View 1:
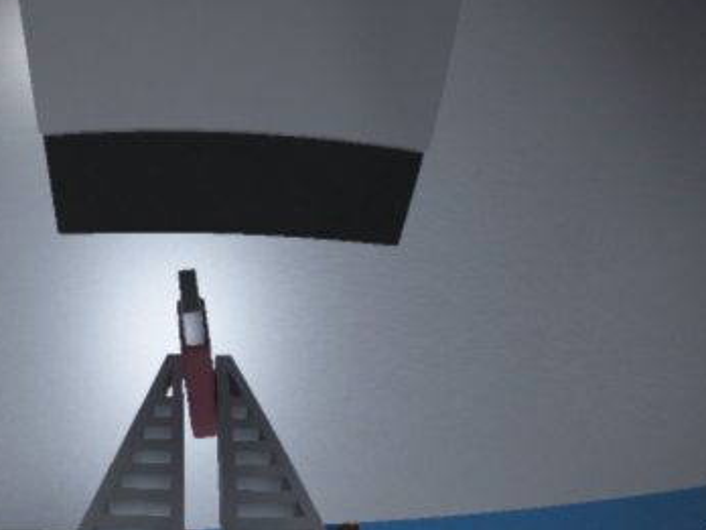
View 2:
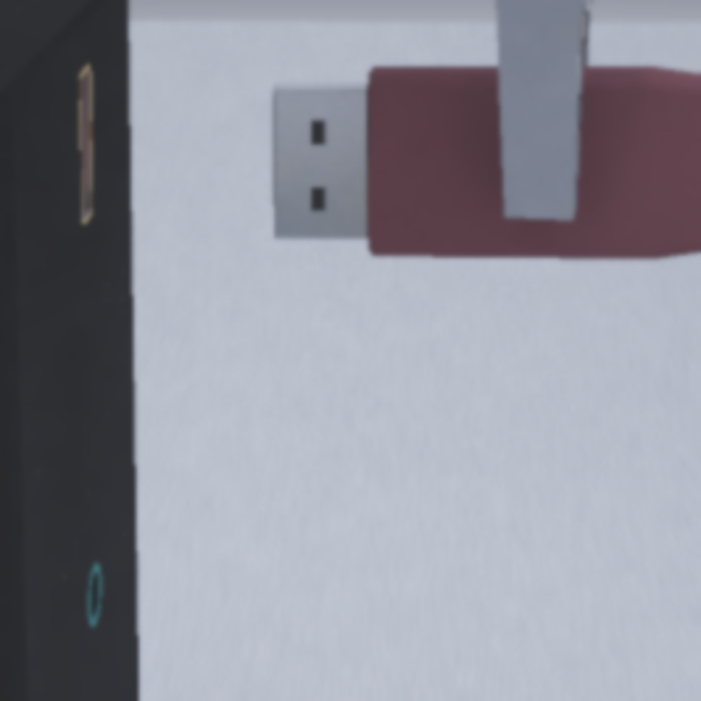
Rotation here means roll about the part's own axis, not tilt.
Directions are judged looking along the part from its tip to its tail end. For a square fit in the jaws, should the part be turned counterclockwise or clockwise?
Clockwise

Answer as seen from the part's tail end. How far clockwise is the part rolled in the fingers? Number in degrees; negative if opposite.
2.6

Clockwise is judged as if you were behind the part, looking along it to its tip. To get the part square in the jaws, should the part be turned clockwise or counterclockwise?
Counterclockwise

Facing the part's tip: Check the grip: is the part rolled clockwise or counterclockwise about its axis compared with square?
Counterclockwise
